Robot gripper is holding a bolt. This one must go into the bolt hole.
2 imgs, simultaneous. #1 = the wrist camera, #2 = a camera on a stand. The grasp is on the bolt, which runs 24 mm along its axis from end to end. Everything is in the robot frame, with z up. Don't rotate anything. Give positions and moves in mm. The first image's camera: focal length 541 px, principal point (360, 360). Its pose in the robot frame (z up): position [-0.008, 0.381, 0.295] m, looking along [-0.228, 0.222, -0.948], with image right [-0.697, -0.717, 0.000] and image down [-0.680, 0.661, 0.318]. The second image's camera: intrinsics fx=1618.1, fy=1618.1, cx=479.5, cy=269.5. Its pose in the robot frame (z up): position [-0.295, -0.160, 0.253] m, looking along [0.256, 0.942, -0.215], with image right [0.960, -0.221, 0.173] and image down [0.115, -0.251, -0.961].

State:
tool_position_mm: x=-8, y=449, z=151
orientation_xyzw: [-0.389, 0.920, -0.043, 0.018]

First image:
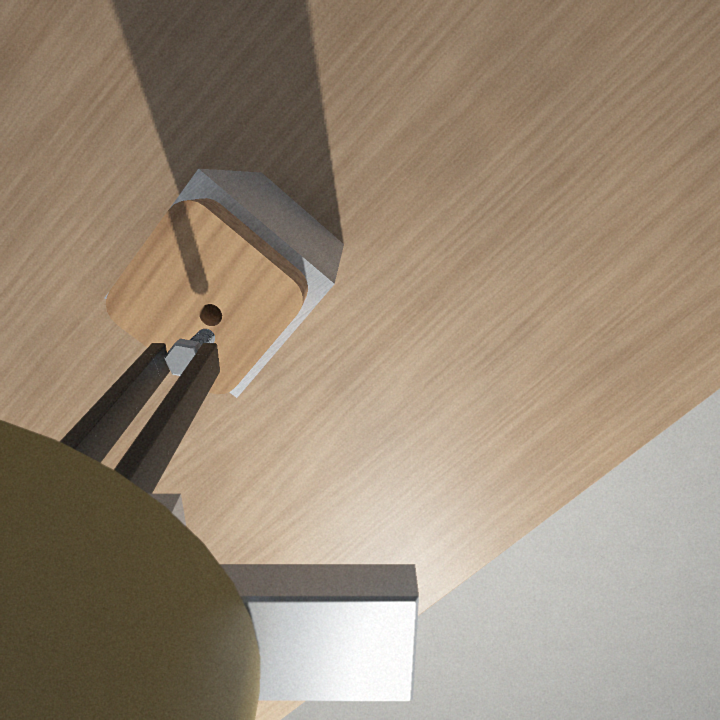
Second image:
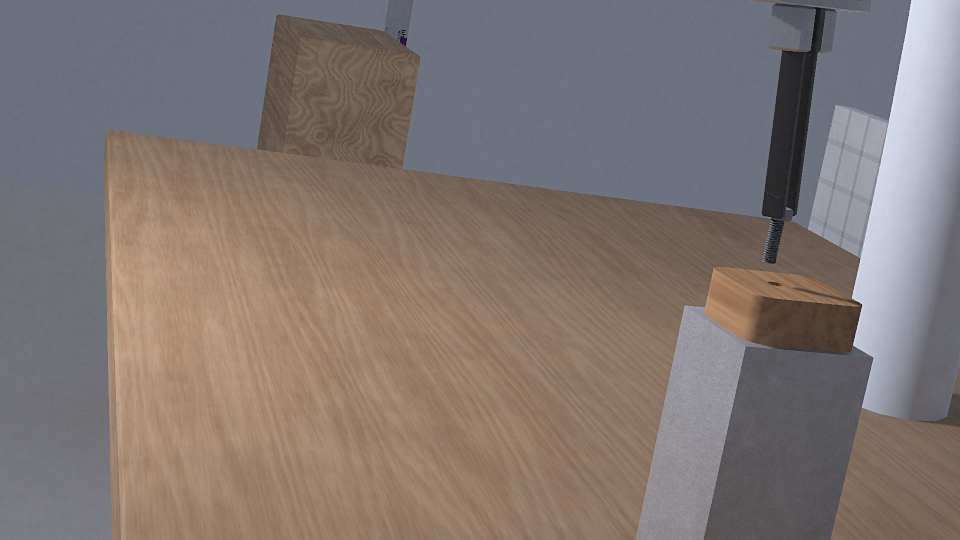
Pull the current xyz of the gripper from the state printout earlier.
x=-8, y=449, z=151
